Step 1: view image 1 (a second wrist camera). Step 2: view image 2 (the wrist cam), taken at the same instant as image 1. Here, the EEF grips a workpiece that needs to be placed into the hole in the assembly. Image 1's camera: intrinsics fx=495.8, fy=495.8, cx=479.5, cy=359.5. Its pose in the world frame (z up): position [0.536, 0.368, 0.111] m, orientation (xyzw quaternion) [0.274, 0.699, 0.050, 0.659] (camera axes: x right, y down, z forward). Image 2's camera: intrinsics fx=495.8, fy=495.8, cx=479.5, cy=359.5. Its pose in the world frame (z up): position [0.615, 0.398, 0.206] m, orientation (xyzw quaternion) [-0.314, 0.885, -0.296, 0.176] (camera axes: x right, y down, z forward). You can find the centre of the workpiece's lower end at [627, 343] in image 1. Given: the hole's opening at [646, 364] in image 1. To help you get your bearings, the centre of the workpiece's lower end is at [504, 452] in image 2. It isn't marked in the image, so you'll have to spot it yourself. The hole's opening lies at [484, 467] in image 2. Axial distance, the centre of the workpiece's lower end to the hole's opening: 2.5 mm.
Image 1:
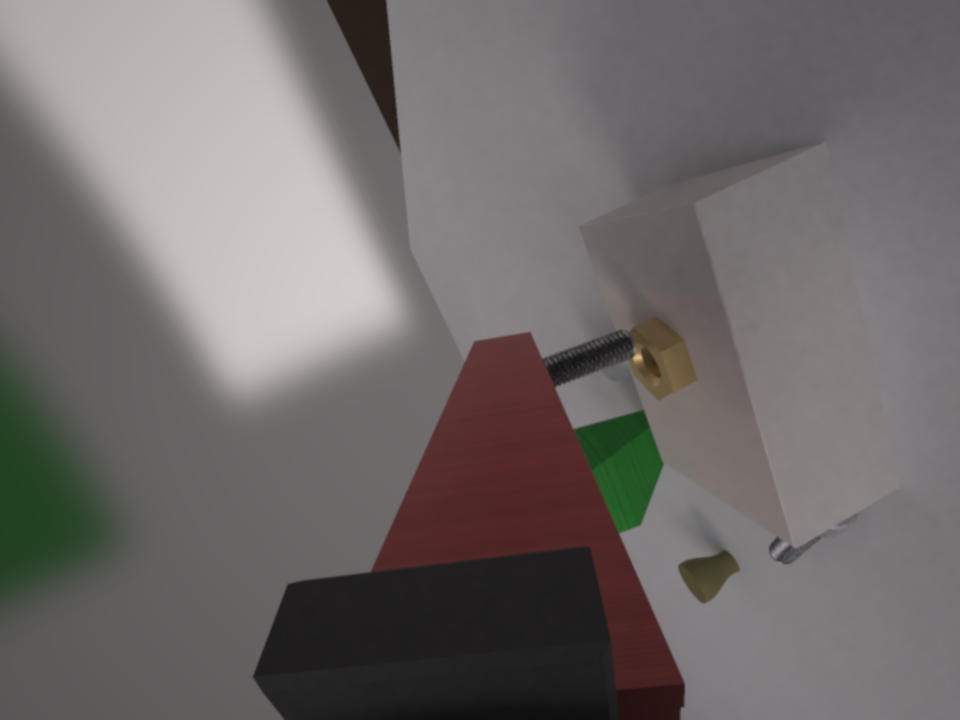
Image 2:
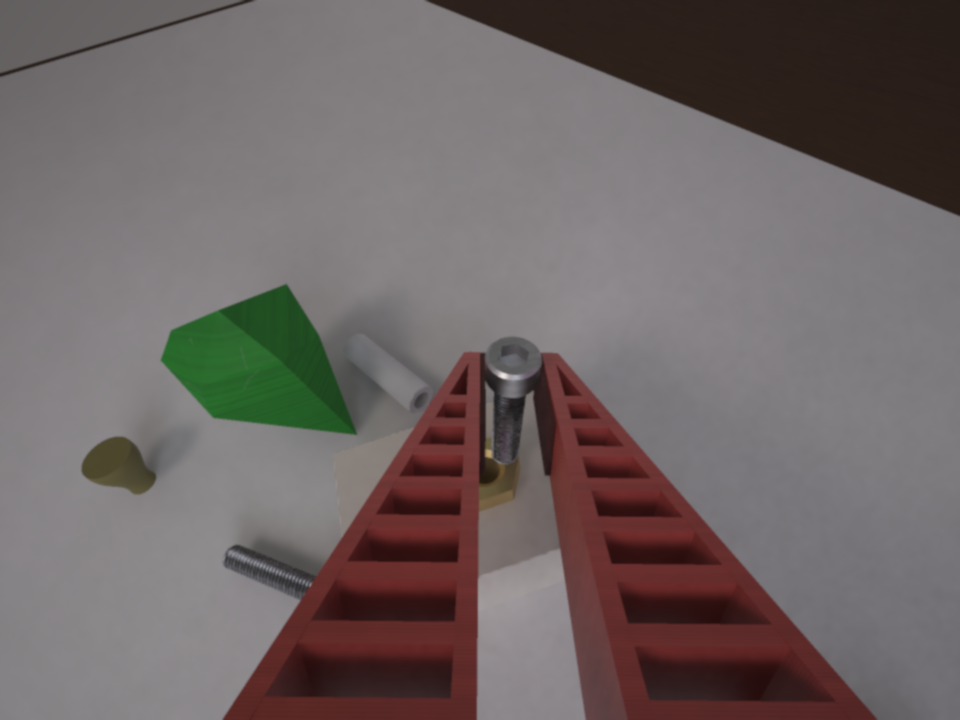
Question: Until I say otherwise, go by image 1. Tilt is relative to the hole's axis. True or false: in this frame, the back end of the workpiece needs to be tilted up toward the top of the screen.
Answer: False

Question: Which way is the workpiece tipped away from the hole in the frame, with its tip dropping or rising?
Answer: dropping

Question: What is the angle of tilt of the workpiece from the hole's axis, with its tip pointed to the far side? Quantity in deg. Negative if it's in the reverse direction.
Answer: 5

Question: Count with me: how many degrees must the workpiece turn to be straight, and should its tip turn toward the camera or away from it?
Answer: 5 degrees, toward the camera.

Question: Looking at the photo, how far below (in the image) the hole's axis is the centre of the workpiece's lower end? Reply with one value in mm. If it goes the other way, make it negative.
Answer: -8.5

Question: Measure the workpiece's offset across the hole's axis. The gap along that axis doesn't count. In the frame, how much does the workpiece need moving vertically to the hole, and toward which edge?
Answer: 8.5 mm, toward the bottom edge
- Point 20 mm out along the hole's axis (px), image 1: [590, 393]
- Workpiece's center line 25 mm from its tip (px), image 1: [556, 369]
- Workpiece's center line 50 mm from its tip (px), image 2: [512, 365]
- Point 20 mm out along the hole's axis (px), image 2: [477, 439]
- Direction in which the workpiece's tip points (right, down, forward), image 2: [-0.01, 0.63, 0.78]
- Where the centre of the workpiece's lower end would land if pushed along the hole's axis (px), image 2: [505, 456]
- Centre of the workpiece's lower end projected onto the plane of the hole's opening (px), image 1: [634, 340]

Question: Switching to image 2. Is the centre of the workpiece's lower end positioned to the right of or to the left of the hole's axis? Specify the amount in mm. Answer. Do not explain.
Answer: Right, 8.1 mm

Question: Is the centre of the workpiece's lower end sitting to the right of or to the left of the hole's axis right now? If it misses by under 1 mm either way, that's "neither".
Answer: Right

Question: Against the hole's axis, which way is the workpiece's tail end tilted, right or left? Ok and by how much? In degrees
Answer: Right, 7°

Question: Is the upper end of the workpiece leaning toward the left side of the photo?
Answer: No

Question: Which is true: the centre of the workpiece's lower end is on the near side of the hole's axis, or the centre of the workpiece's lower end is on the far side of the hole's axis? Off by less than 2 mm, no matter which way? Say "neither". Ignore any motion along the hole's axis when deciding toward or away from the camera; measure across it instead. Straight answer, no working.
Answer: Far side

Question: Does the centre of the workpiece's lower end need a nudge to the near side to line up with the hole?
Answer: Yes
